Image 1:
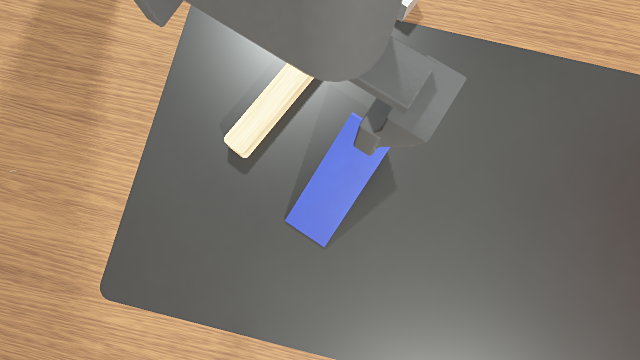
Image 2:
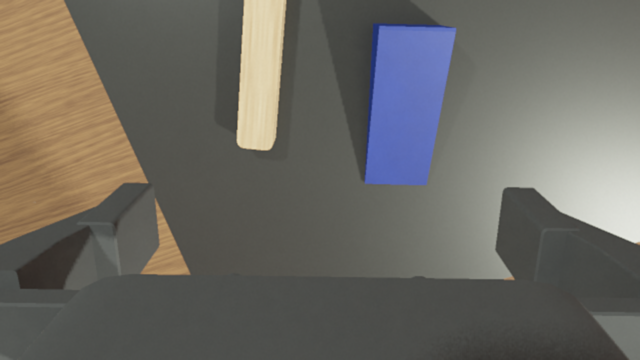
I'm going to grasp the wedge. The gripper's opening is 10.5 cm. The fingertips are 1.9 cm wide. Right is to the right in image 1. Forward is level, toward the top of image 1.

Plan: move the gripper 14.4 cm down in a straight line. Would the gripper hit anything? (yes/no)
no
